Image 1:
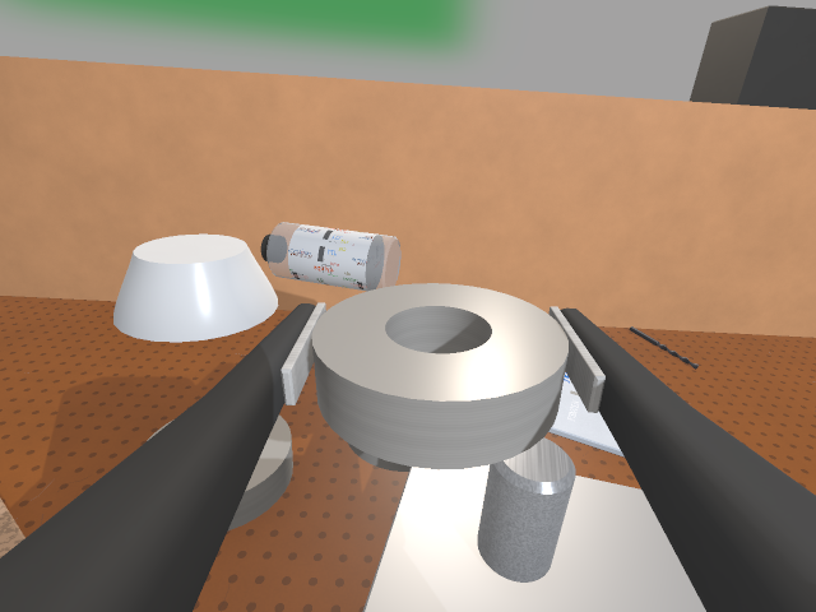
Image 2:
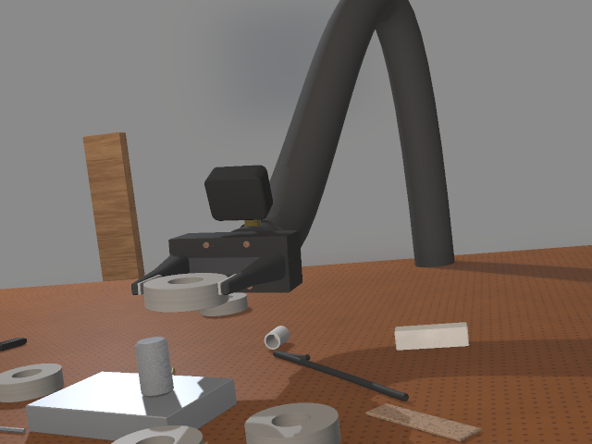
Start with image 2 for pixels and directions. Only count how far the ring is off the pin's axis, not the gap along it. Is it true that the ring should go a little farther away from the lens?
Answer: Yes

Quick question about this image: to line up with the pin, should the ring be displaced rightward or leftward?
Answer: It should be displaced leftward.

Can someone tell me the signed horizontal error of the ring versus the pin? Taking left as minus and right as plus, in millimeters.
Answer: +28.2 mm

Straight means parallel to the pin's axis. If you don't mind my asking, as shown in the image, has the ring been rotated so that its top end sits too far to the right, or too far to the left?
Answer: Its top end sits 3° too far to the right.
